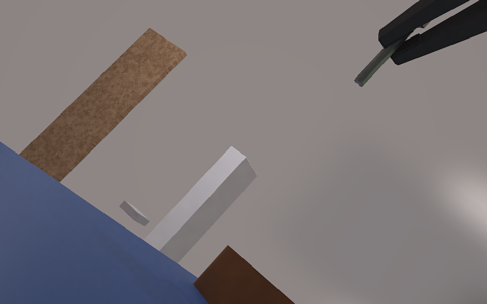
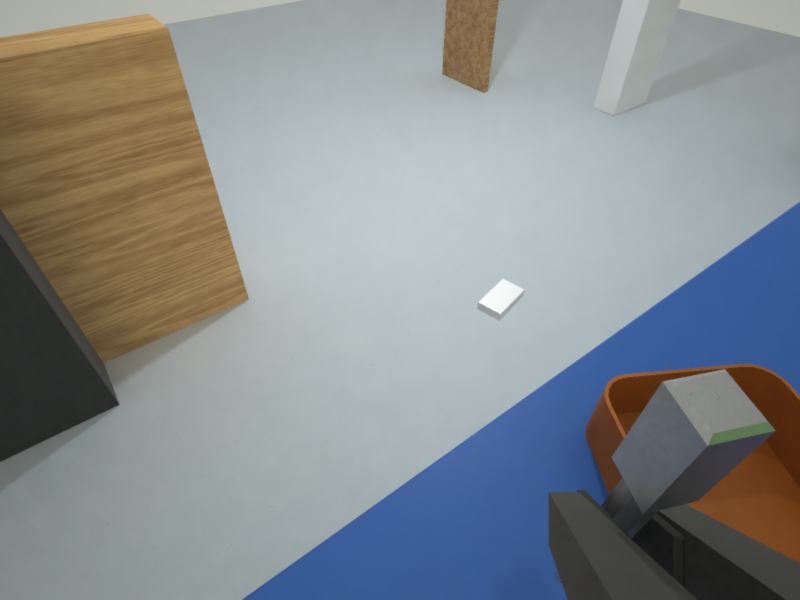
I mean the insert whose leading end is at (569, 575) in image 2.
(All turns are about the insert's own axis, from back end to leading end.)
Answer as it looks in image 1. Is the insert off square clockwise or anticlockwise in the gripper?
Clockwise

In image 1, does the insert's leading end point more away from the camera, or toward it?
Toward

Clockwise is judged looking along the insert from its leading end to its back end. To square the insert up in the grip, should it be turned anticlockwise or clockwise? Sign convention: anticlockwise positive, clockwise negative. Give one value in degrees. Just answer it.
+12

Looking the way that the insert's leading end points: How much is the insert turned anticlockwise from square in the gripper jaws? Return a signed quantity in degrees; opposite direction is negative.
+12

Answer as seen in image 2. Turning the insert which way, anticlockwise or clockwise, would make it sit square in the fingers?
Clockwise
